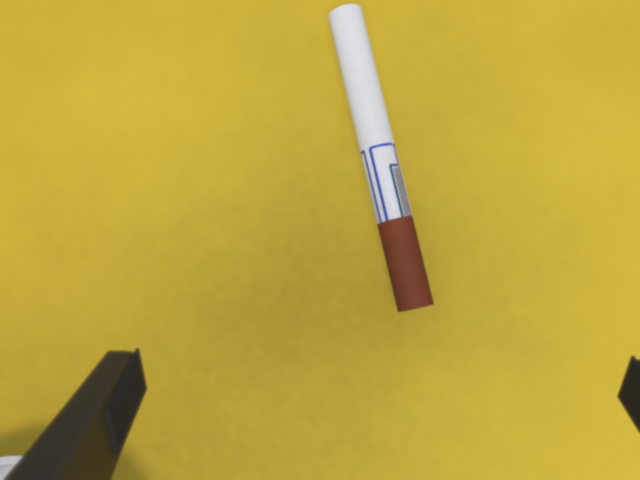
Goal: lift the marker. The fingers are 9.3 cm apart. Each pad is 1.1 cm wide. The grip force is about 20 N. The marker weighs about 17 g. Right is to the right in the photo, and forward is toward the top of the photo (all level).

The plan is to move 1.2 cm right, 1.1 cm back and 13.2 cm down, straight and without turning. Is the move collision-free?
Yes

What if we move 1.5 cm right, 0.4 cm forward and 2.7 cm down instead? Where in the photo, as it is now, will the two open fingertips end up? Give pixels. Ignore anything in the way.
(240, 340) and (627, 346)

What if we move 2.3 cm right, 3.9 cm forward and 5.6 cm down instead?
(285, 213) and (596, 216)

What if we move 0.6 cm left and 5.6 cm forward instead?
(123, 90) and (577, 93)
